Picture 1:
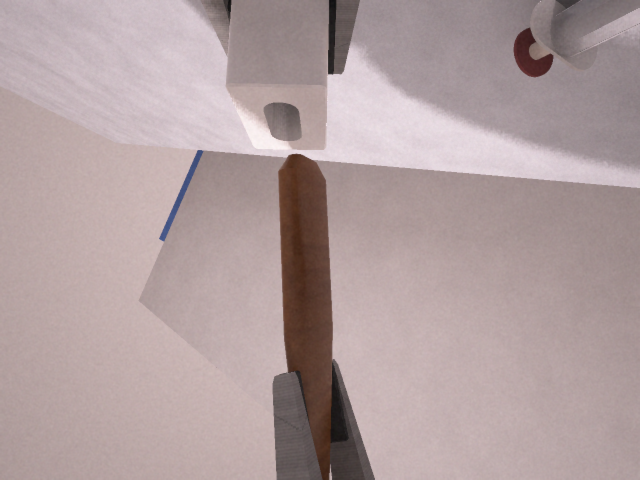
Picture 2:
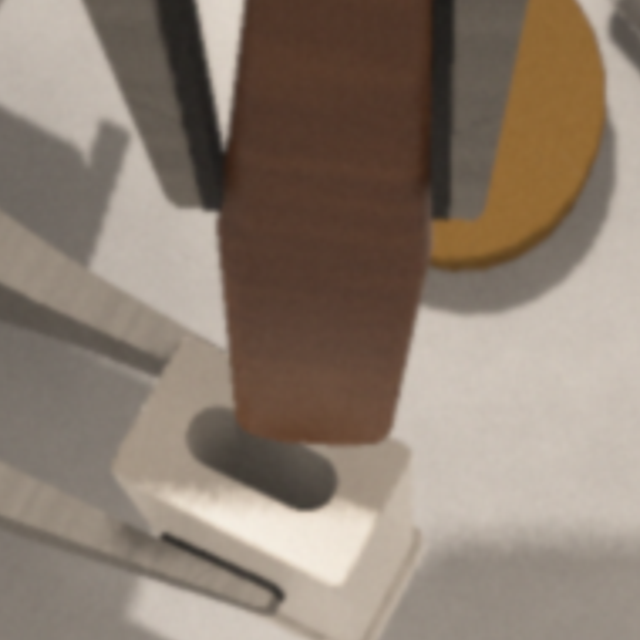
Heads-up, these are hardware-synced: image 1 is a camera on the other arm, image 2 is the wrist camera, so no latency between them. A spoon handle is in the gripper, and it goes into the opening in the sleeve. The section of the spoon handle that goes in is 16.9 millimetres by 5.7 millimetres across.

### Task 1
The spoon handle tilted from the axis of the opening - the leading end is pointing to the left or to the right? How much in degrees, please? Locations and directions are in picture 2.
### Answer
6 degrees left

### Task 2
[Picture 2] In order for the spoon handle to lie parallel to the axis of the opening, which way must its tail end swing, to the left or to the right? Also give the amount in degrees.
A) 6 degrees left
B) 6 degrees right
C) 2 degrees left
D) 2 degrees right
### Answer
A

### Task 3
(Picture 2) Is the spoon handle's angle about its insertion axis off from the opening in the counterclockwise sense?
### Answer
Yes.

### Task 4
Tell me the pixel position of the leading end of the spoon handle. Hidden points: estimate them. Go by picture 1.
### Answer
[302, 159]

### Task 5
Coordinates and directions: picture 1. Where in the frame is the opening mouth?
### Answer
[284, 123]

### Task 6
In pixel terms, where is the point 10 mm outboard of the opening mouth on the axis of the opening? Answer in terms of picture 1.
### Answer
[282, 167]

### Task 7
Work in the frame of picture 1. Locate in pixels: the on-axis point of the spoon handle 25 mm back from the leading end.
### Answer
[307, 268]

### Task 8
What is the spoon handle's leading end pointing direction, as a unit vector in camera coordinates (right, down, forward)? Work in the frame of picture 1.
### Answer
[-0.05, -0.99, 0.09]

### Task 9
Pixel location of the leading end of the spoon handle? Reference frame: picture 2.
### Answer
[314, 429]

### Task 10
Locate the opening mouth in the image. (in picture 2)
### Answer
[261, 459]

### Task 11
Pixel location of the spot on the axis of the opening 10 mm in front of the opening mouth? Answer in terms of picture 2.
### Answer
[250, 427]

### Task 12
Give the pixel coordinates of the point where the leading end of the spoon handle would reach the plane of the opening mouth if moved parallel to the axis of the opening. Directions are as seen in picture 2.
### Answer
[318, 449]

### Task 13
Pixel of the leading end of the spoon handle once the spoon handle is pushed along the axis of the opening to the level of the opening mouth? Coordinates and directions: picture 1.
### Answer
[303, 134]

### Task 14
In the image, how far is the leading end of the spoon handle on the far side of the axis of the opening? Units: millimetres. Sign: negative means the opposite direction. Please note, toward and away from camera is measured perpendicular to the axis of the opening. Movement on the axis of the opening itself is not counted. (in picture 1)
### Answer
5
